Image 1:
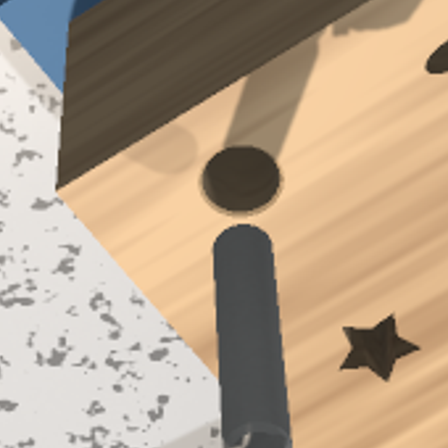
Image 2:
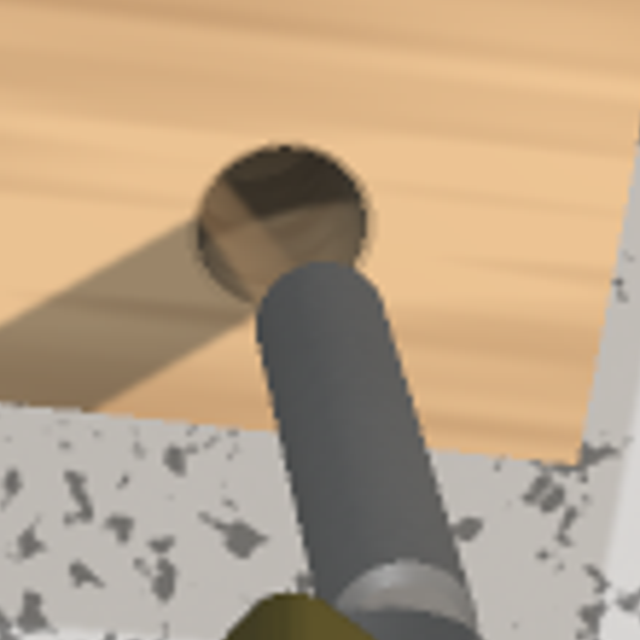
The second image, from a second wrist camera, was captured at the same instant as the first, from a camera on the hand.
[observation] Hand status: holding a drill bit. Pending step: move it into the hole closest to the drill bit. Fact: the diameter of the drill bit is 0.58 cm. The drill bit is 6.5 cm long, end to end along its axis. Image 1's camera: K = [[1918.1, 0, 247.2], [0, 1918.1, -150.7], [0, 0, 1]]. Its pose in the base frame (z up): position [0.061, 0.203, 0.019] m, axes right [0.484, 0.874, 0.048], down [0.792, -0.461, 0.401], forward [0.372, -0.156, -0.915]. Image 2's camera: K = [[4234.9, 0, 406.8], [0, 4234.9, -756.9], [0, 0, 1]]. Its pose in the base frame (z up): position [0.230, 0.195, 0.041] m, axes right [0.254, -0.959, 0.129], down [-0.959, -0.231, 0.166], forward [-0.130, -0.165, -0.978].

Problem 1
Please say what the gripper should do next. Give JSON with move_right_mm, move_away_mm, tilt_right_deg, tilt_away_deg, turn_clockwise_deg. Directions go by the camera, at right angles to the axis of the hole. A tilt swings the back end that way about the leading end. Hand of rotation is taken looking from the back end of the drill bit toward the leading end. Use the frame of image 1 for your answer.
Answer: {"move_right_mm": 0.4, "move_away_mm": -0.5, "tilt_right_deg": 0, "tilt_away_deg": 0, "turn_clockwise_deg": 0}
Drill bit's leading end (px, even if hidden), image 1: (242, 245)
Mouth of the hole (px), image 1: (241, 181)
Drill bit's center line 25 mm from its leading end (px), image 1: (255, 420)
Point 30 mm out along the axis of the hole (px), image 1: (256, 374)
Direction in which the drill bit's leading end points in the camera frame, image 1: [-0.05, -0.40, 0.91]
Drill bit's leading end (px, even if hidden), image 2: (319, 318)
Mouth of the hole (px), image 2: (282, 230)
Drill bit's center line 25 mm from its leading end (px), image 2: (390, 588)
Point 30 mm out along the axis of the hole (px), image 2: (358, 529)
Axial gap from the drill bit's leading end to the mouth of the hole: 10.3 mm
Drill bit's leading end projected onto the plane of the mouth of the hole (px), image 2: (295, 226)
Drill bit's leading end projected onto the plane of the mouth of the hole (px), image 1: (237, 185)
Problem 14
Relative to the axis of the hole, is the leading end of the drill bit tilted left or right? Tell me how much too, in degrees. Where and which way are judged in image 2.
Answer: Left, 0.1°
